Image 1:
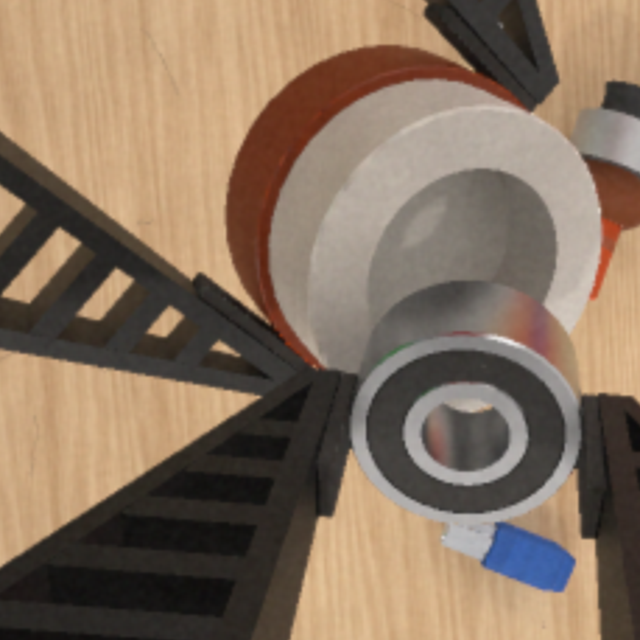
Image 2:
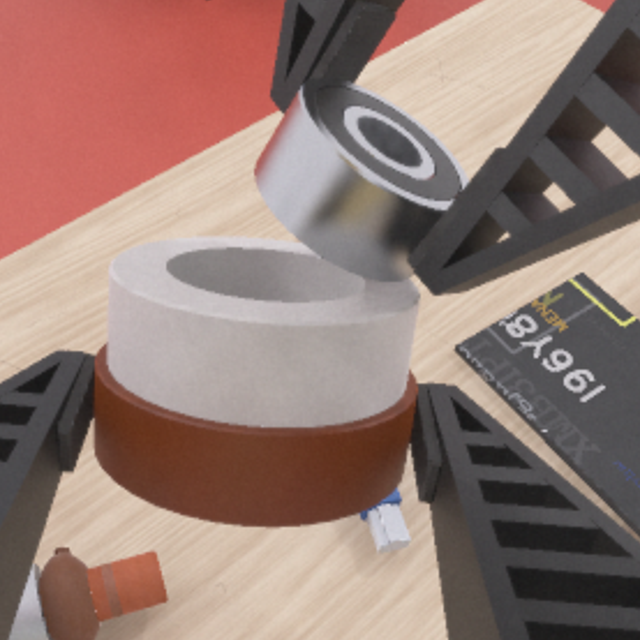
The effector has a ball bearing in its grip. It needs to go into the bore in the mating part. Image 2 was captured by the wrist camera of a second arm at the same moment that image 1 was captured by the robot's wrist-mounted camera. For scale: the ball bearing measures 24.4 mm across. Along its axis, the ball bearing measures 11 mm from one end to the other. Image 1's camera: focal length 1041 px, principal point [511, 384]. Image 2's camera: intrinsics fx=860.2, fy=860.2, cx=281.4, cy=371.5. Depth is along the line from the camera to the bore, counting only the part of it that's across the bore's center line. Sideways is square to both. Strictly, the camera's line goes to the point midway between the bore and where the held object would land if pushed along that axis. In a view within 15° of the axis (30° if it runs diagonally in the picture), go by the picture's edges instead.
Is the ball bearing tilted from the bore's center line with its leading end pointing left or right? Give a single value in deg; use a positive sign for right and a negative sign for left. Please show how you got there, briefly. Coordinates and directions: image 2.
Leading end at [340, 212]
10 mm back along its center line: [384, 149]
If it were straight, that would be at [349, 130]
The difference has a component of 35.3 px right
At about 8.33 px/mm, that's 35.3 / 8.33 = 4.2 mm
Its rear end leans asin(4.2 / 10) = 25° that way, so its leading end points left
Answer: -25

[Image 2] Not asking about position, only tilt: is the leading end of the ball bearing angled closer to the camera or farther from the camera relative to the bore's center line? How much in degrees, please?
farther, 20 deg

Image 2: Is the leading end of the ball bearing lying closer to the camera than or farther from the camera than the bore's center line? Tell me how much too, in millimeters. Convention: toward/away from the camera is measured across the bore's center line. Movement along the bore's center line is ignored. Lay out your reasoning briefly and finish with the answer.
Image 2: leading end at [340, 212], bore at [266, 272]
Image 1: leading end at [470, 377], bore at [466, 274]
Let g be the gap along the axis, d the offset away from image 2's camera, and s the offset to the right in image 2
s ≈ 8.4 mm
In image 2 it looks 8.3 mm out along the axis: 0.97 g + 0.25 d - 0.01 s = 8.3
In image 1 it looks 7.4 mm out along the axis: 0.6 g + 0.79 d - 0.09 s = 7.4
Solving: g = 7.4 mm, d = 4.7 mm
Answer: farther, 4.7 mm

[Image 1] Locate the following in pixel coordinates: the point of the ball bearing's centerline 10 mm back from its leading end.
[466, 429]

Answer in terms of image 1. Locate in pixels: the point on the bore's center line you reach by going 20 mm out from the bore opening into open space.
[561, 348]

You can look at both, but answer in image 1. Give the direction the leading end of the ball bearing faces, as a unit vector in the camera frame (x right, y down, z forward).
[0.01, -0.54, 0.84]

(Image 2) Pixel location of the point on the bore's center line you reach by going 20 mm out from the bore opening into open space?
[281, 104]

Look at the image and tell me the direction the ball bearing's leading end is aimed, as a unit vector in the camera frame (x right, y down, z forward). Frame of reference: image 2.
[-0.49, 0.64, 0.60]

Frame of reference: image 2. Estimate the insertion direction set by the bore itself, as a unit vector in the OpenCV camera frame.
[-0.09, 0.93, 0.36]

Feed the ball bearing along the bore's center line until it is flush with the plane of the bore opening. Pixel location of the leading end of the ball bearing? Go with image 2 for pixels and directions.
[333, 269]

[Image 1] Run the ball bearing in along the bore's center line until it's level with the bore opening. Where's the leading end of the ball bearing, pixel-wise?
[440, 349]

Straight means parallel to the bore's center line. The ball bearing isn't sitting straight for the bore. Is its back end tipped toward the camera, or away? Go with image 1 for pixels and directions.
Toward

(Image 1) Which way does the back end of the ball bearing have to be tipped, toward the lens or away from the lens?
Away from the lens
